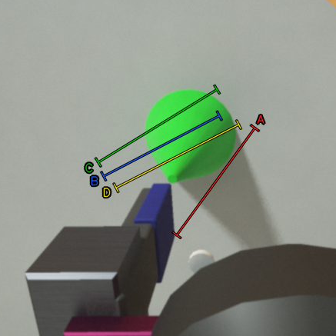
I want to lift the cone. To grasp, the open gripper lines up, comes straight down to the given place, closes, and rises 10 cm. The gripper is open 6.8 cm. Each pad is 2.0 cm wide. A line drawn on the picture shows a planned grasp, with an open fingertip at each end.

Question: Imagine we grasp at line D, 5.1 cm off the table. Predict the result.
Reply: It's held firmly, and lifts cleanly.
